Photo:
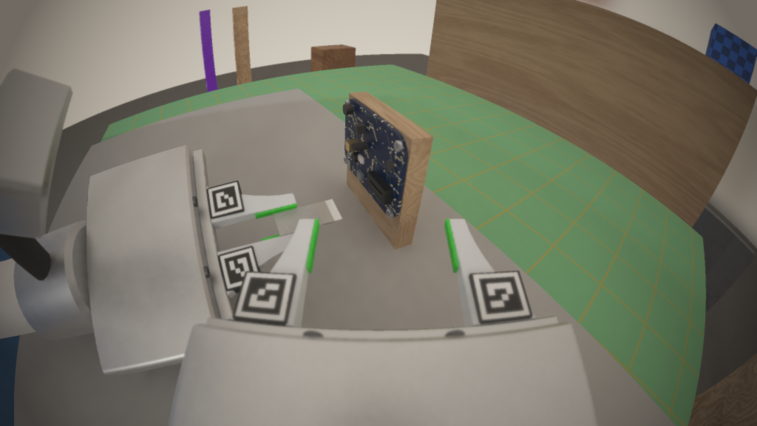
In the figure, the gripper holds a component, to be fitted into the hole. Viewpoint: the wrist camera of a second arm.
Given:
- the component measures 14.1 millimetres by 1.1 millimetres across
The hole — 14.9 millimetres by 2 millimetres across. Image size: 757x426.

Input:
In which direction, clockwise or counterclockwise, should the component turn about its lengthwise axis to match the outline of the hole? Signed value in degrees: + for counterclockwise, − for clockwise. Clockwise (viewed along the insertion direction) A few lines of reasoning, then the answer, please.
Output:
Across its tip, its midline runs from [332, 199] to [342, 219]
Matched to the hole, that would run from [332, 201] to [342, 217]
So it's rolled about 9° clockwise
=> 9

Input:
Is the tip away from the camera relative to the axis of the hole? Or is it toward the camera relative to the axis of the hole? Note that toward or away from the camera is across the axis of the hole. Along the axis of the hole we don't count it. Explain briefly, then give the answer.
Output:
Tip at [337, 209], hole at [375, 188]
Gap along the axis ≈ 29.4 mm
Pushed straight in, it lands at [388, 196]
Its miss has a component of 10.6 px toward the camera
Scale that way ≈ 0.76 px/mm
Offset = 10.6 / 0.76 = 13.9 mm
=> toward

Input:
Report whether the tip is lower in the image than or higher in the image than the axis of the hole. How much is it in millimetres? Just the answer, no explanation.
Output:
6.2 mm lower

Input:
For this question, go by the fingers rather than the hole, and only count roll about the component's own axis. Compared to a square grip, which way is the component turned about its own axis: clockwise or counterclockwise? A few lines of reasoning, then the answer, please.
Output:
Across its tip, its midline runs from [332, 199] to [342, 219]
Square in the fingers, that would run from [332, 197] to [341, 221]
So it's rolled about 18° counterclockwise
=> counterclockwise

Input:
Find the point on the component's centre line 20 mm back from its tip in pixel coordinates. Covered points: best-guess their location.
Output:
[298, 219]

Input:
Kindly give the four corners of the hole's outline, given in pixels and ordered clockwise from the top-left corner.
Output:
[369, 180], [381, 193], [381, 196], [369, 182]

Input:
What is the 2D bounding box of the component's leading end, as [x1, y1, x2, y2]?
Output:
[332, 199, 342, 220]

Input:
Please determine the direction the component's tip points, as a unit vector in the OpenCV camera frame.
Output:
[0.89, -0.24, 0.40]

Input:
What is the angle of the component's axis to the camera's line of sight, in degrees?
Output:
74

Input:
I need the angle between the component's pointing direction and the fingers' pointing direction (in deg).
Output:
1

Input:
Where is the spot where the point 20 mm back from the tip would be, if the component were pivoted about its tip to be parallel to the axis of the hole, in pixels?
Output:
[298, 219]

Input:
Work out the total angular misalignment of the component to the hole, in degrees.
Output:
0
